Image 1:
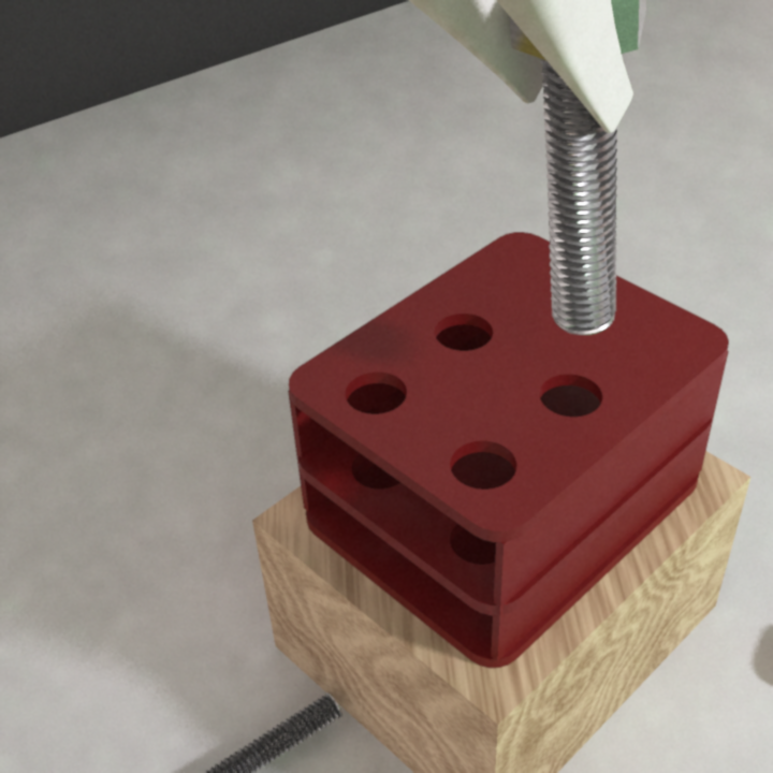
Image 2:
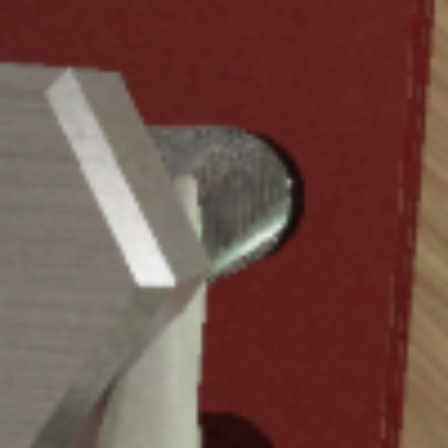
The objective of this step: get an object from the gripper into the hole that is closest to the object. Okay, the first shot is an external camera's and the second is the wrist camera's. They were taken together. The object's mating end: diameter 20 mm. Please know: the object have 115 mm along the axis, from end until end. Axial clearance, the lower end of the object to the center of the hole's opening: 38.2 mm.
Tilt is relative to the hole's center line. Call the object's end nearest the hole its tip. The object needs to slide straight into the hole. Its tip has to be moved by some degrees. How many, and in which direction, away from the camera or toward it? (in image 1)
4.4 degrees, toward the camera.
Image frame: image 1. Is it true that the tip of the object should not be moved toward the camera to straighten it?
No
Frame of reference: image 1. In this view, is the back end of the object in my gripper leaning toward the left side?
Yes
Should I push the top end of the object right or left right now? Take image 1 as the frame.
Right
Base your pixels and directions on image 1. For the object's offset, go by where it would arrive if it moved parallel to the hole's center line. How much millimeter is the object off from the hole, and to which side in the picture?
1.5 mm to the right
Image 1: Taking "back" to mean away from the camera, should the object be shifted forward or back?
back
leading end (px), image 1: (583, 315)
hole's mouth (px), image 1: (570, 395)
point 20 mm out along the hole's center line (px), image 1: (575, 350)
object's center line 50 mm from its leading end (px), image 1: (581, 185)
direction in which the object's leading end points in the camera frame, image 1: [0.14, 0.69, 0.71]
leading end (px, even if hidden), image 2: (222, 197)
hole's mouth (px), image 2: (238, 197)
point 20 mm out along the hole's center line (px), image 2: (219, 188)
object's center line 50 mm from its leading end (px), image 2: (136, 218)
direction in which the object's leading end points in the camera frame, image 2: [0.04, -0.04, 1.00]
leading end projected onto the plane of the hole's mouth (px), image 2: (258, 213)
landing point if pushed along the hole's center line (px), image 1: (574, 403)
